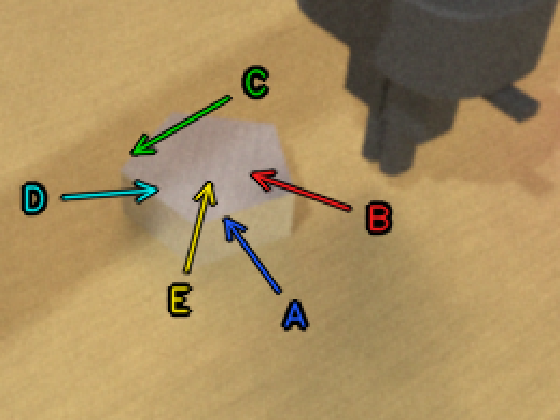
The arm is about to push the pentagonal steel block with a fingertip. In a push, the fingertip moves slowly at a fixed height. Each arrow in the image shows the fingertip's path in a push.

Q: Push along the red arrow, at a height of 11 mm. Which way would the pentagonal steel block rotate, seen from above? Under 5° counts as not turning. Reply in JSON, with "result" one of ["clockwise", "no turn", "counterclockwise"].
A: {"result": "counterclockwise"}
